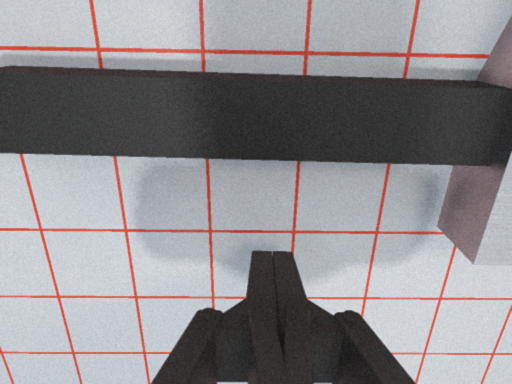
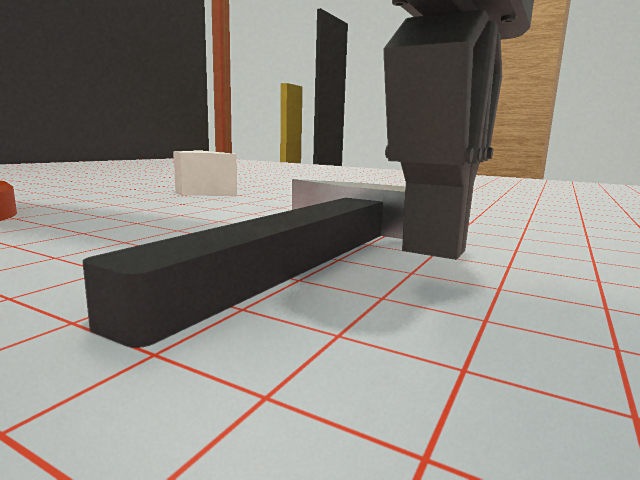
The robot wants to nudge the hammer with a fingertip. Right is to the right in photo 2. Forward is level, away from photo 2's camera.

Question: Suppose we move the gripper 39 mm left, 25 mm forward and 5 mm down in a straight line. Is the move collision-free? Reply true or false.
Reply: false
